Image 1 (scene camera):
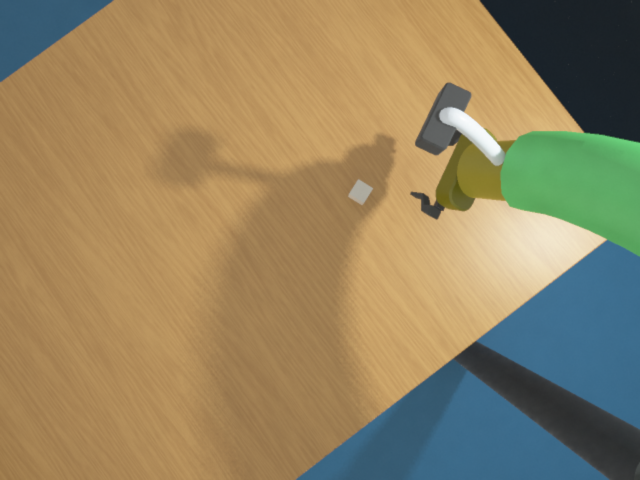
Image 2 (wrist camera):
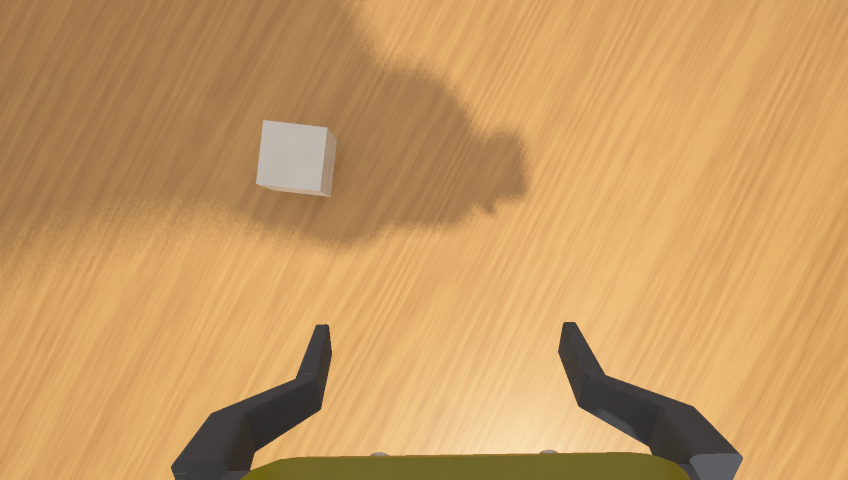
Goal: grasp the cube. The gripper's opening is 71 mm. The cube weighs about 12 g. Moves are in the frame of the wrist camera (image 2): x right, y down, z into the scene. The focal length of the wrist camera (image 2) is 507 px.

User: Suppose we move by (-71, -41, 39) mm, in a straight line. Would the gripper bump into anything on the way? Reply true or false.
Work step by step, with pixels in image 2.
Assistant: Path of the gripper's tip: (446, 339) to (258, 212)
Height above the table: 58 mm to 17 mm
Nothing is in the way.
Answer: false

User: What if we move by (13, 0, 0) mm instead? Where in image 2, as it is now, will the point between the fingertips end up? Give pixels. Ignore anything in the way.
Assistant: (489, 339)

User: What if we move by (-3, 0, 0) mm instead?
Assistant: (436, 338)

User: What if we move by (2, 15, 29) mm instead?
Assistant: (446, 365)

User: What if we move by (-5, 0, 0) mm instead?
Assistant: (429, 339)
